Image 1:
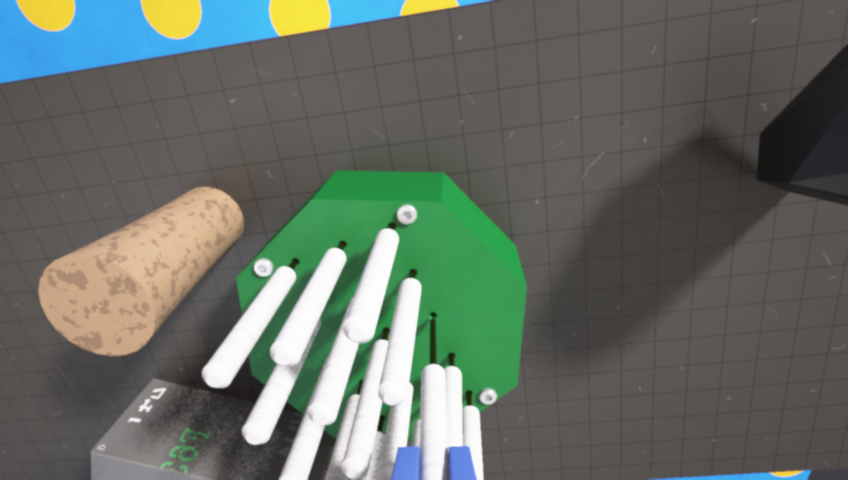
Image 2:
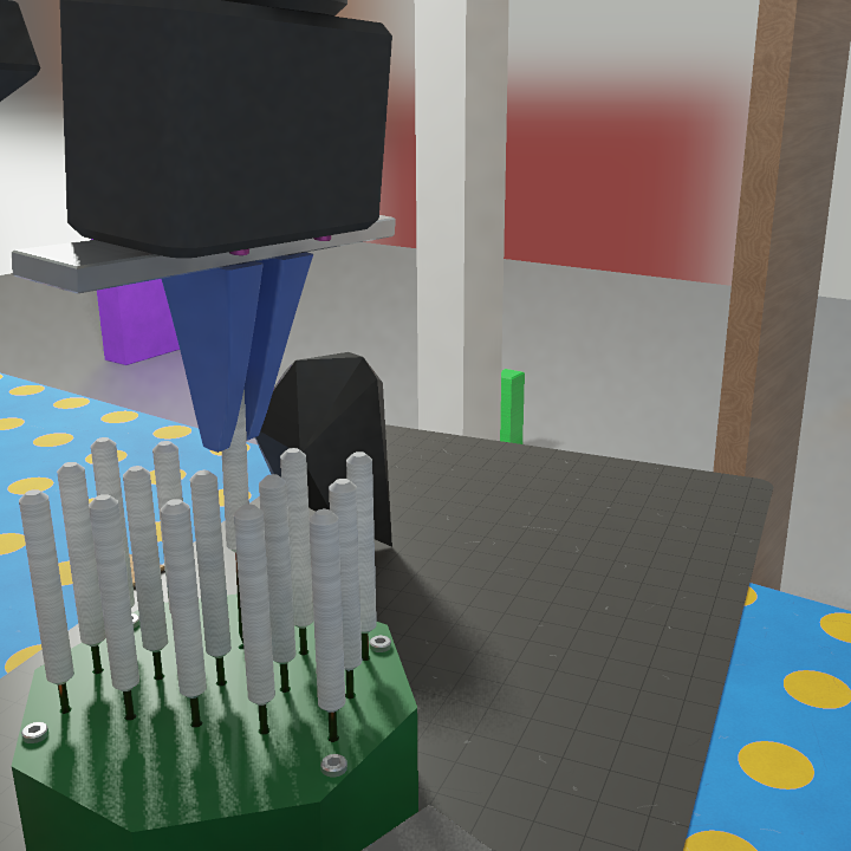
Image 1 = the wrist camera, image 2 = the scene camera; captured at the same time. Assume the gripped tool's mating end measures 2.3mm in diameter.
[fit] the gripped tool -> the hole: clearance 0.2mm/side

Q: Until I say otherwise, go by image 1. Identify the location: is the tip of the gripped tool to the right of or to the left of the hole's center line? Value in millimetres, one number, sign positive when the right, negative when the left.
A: 0.0
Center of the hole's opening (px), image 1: [433, 315]
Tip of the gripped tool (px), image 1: [432, 317]
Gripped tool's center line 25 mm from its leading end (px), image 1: [433, 358]
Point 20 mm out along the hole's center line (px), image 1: [430, 347]
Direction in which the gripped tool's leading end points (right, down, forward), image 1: [0.01, -0.39, 0.92]
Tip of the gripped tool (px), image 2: [243, 643]
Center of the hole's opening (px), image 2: [243, 646]
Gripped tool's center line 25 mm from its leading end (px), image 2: [239, 569]
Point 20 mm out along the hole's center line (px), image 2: [239, 588]
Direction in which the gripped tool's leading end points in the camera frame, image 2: [-0.01, 0.96, 0.30]
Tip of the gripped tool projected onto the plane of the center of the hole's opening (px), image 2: [243, 646]
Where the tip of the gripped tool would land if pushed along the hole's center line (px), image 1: [432, 315]
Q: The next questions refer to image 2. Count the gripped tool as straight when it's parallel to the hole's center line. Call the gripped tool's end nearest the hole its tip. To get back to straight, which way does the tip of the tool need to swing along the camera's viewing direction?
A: Away from the camera
